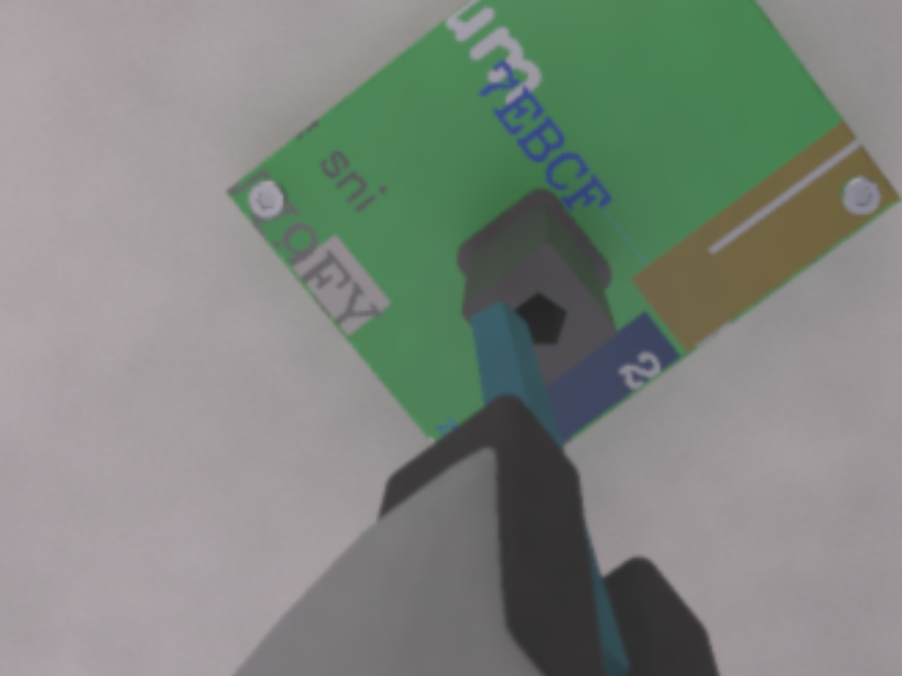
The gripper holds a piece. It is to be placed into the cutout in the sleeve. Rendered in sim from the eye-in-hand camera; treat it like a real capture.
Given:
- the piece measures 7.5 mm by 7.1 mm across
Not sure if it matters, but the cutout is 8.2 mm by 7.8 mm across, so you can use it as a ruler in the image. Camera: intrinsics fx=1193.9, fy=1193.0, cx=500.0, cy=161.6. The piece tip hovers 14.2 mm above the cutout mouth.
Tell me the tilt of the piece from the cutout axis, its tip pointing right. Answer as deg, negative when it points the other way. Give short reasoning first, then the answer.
Tip at (497, 328)
20 mm back along its center line: (509, 385)
If it were straight, that would be at (495, 379)
The difference has a component of 13.7 px right
At about 8.77 px/mm, that's 13.7 / 8.77 = 1.6 mm
Its rear end leans asin(1.6 / 20) = 5° that way, so its tip points left
Answer: -5
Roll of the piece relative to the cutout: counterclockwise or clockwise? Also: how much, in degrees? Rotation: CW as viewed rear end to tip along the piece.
11° clockwise
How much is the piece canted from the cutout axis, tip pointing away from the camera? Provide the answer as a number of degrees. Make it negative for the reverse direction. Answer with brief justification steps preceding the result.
Tip at (497, 328)
20 mm back along its center line: (509, 385)
If it were straight, that would be at (495, 379)
The difference has a component of 6.0 px away from the camera
At about 8.41 px/mm, that's 6.0 / 8.41 = 0.7 mm
Its rear end leans asin(0.7 / 20) = 2° that way, so its tip points toward the camera
Answer: -2
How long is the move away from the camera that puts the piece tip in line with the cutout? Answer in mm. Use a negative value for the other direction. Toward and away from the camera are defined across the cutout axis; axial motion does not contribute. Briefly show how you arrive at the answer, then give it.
Tip at (497, 328), cutout at (538, 321)
Gap along the axis ≈ 14.2 mm
Pushed straight in, it lands at (498, 300)
Its miss has a component of 22.1 px toward the camera
Scale that way ≈ 6.8 px/mm
Offset = 22.1 / 6.8 = 3.3 mm
Answer: +3.3
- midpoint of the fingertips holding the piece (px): (548, 559)
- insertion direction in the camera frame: [0.01, -0.15, 0.99]
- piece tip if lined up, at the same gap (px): (541, 351)
